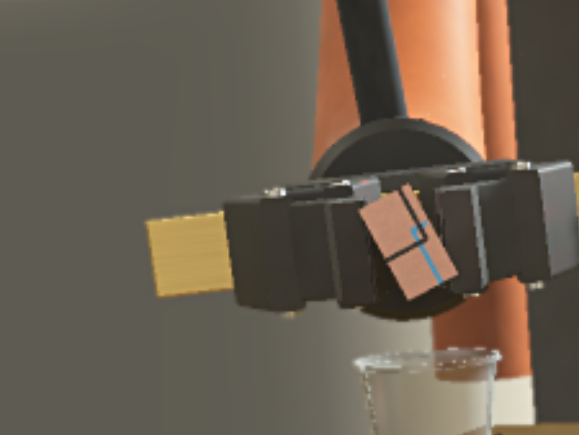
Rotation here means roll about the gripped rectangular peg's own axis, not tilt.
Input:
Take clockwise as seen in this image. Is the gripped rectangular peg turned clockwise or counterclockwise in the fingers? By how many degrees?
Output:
Counterclockwise, 22°
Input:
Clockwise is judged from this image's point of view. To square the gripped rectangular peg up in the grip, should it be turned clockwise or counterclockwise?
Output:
Clockwise
